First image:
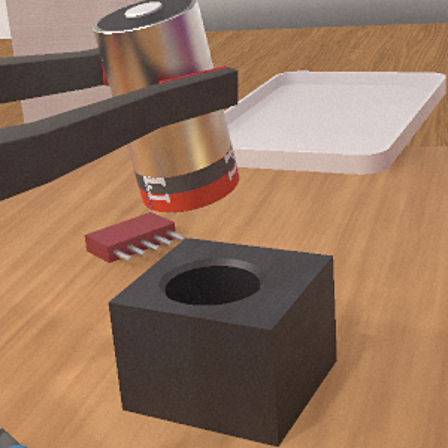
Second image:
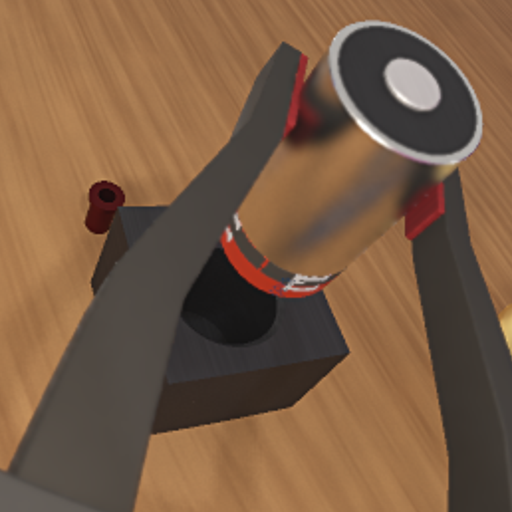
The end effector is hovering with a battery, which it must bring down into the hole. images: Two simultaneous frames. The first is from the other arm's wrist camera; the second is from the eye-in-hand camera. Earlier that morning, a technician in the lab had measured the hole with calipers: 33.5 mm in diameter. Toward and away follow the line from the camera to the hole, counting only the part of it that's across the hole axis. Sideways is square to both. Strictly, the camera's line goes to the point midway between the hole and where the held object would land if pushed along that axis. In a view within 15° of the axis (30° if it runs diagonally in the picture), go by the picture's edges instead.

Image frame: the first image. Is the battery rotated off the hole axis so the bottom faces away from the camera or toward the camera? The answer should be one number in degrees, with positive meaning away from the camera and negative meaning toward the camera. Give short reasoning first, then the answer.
If it were straight, the battery would be seen about 70° from end-on
It's seen about 65° from end-on
Its back end leans 70 - 65 = 5° toward the camera, so its bottom points away from the camera
Answer: 5
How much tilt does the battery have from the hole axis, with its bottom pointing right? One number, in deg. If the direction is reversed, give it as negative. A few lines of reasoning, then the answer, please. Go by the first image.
Bottom at (190, 188)
50 mm back along its center line: (153, 46)
If it were straight, that would be at (176, 38)
The difference has a component of 24.1 px left
At about 3.22 px/mm, that's 24.1 / 3.22 = 7.5 mm
Its back end leans asin(7.5 / 50) = 9° that way, so its bottom points right
Answer: 9
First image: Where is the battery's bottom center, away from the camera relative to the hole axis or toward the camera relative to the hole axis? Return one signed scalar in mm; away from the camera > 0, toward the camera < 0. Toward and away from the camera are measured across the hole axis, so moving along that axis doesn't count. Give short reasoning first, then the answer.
The first image: bottom at (190, 188), hole at (211, 280)
The second image: bottom at (281, 236), hole at (227, 290)
Let g be the gap along the axis, d the offset away from the first image's camera, and s the offset to the right in the first image
s ≈ -4.3 mm
In the first image it looks 30.8 mm out along the axis: 0.9 g + 0.43 d = 30.8
In the second image it looks 3.6 mm across the axis (right is positive): -0.97 d + 0.25 s = 3.6
Solving: g = 36.5 mm, d = -4.8 mm
Answer: -4.8
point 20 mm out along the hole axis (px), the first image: (207, 227)
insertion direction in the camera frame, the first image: [0.11, 0.93, 0.34]
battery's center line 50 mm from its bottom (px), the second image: (381, 121)
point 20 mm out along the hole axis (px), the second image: (253, 252)
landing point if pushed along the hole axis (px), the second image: (230, 309)
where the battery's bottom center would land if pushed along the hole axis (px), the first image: (200, 287)
